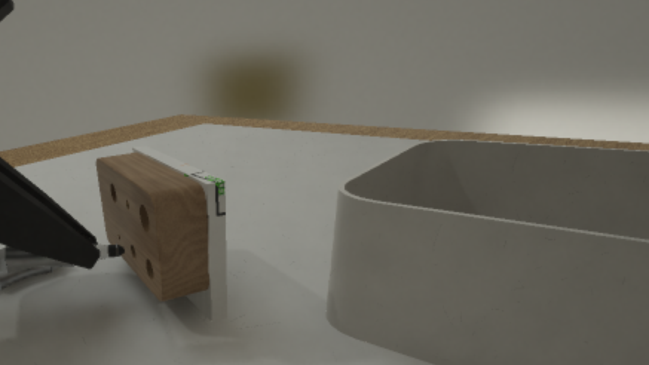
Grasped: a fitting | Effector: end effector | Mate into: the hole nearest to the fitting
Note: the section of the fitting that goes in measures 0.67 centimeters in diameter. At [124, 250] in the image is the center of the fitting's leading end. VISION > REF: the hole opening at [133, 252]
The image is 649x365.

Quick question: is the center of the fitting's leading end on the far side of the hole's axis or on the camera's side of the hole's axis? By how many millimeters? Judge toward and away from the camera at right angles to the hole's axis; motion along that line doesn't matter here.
Unclear from this view: probably between 6 mm to the camera's side and 8 mm to the far side. I'd look again from closer, or from another side.

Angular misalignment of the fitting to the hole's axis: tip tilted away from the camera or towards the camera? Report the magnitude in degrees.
towards, 7°

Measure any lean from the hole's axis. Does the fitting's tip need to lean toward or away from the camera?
It needs to lean away from the camera.

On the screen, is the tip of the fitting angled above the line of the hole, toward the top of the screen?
No

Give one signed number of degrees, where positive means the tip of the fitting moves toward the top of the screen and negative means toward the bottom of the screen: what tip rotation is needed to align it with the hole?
7
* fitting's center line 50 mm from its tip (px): [28, 257]
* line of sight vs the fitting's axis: 83°
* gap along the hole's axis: 4 mm
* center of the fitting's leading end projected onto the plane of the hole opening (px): [130, 248]
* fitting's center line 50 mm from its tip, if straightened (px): [30, 270]
